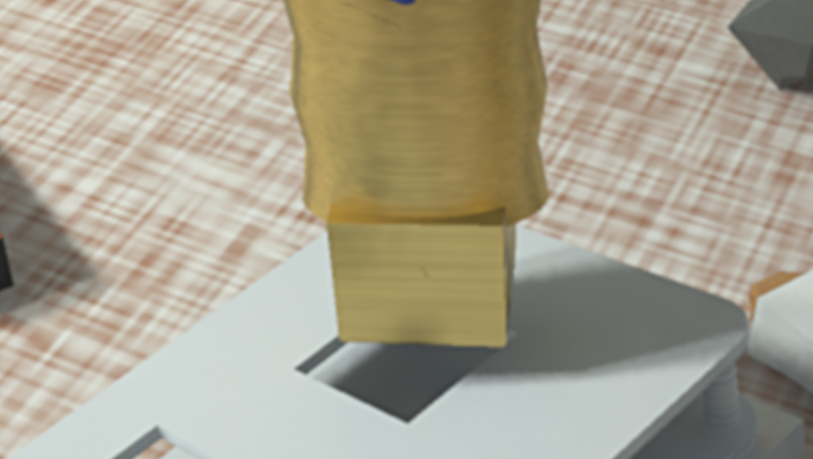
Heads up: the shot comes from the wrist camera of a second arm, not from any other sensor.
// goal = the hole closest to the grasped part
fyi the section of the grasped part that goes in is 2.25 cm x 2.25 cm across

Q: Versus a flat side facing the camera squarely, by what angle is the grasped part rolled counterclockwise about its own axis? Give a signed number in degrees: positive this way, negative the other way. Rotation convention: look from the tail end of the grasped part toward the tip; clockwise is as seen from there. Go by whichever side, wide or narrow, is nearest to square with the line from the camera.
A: -8
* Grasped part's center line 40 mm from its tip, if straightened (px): (377, 39)
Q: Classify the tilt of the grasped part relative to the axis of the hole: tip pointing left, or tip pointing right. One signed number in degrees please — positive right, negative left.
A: -6
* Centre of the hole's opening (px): (404, 351)
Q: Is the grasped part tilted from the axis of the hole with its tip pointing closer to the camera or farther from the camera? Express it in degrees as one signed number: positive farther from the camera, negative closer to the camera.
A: 4
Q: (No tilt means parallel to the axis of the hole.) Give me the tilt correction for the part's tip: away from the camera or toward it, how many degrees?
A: Toward the camera, 4°
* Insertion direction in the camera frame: [0.19, 0.80, 0.56]
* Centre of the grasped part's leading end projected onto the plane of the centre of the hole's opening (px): (441, 345)
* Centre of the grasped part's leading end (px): (430, 294)
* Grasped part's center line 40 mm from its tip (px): (414, 43)
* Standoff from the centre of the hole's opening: 9.0 mm
